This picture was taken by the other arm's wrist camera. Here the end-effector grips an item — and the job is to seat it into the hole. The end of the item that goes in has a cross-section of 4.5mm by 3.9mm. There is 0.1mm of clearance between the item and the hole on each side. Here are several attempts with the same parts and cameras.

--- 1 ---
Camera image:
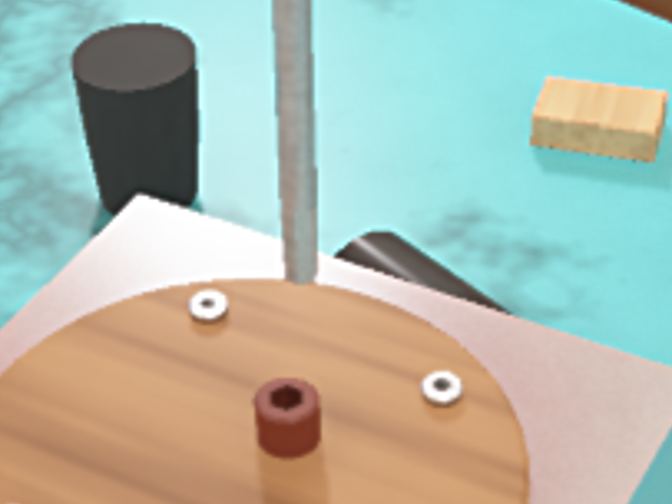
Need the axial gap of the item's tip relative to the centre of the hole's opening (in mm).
16.0 mm

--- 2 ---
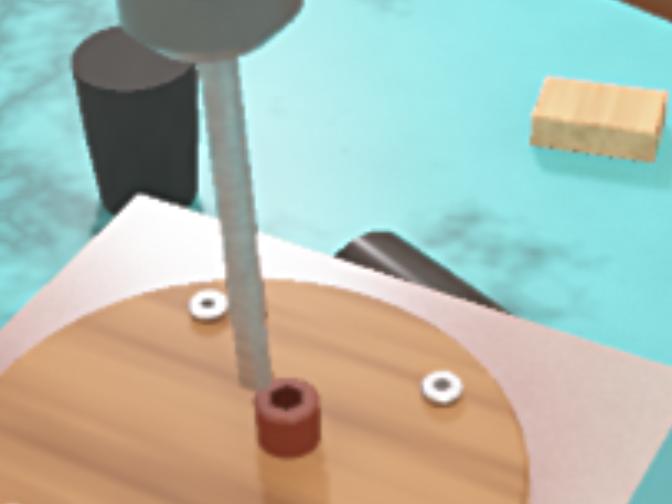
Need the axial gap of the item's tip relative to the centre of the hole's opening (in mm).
3.0 mm

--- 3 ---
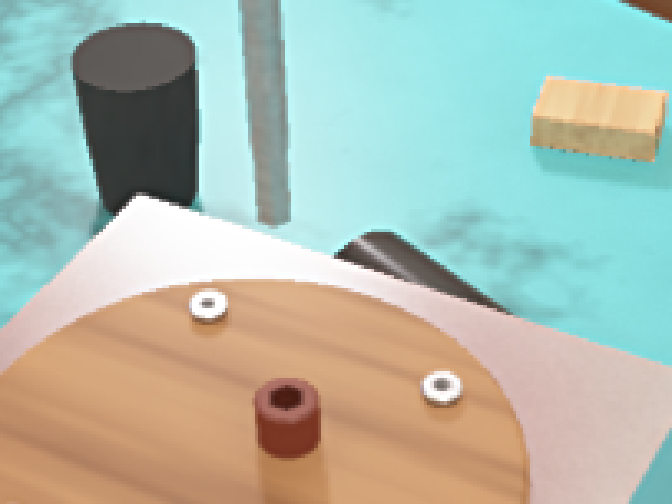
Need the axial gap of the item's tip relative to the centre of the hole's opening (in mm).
27.5 mm

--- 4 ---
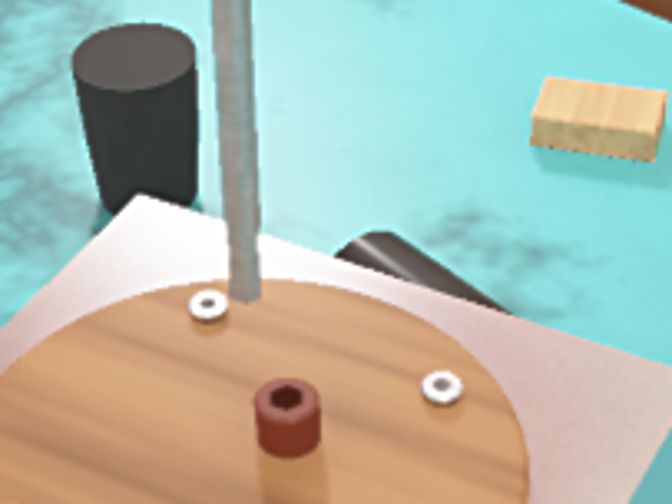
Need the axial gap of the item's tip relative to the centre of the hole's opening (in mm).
14.2 mm

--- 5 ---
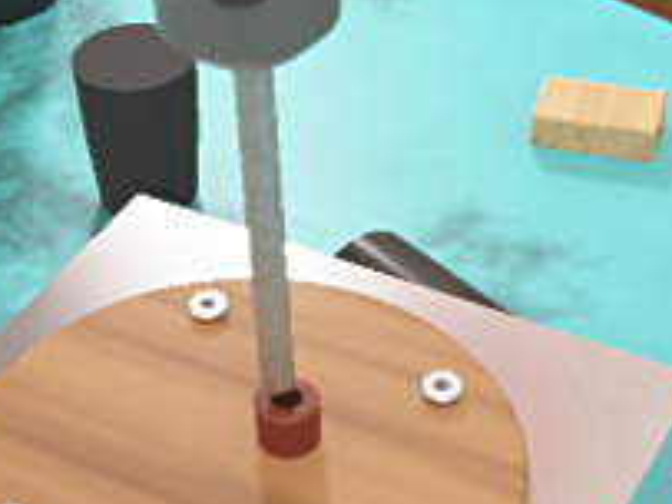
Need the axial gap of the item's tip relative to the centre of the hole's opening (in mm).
1.9 mm

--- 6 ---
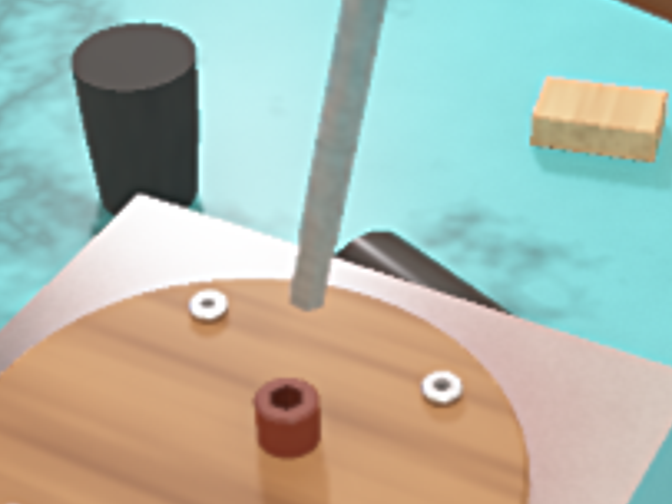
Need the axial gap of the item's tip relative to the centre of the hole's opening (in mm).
19.0 mm
